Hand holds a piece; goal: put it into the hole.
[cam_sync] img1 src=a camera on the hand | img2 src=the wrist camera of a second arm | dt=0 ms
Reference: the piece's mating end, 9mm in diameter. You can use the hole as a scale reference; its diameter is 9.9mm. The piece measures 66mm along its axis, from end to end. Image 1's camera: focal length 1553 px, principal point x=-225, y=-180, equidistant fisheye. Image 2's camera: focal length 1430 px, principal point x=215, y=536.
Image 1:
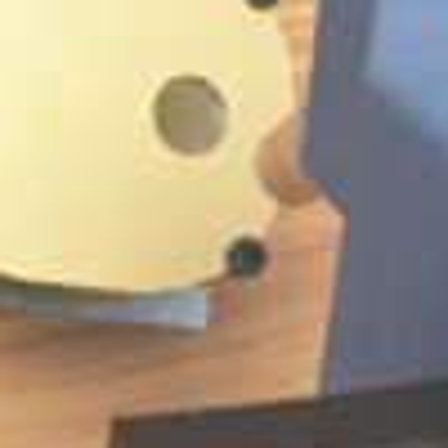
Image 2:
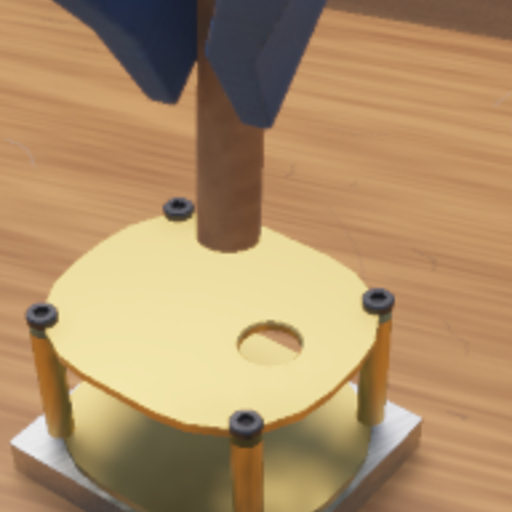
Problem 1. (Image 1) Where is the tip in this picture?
x=292, y=166

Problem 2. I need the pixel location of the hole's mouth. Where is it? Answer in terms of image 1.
x=191, y=115

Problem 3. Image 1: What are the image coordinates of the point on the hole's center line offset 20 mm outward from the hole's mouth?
x=256, y=81

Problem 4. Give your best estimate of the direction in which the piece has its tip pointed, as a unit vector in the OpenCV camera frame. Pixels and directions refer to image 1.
[-0.09, 0.50, 0.86]

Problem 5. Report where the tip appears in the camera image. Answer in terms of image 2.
x=228, y=236

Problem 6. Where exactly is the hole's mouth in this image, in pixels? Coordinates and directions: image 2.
x=270, y=342

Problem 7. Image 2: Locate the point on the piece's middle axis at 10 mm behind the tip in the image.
x=229, y=170

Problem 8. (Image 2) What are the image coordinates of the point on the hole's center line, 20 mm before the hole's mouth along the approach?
x=268, y=240

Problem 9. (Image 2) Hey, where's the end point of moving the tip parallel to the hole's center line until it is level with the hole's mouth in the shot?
x=233, y=384

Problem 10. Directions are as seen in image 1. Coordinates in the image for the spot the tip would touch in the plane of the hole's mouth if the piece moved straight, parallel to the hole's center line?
x=195, y=202

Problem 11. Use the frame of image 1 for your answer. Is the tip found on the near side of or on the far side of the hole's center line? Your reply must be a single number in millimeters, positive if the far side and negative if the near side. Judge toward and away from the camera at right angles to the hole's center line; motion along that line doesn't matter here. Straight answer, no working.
-4

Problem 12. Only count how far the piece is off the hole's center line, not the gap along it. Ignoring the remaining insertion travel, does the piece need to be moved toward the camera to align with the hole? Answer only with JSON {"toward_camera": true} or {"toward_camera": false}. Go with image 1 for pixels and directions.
{"toward_camera": false}
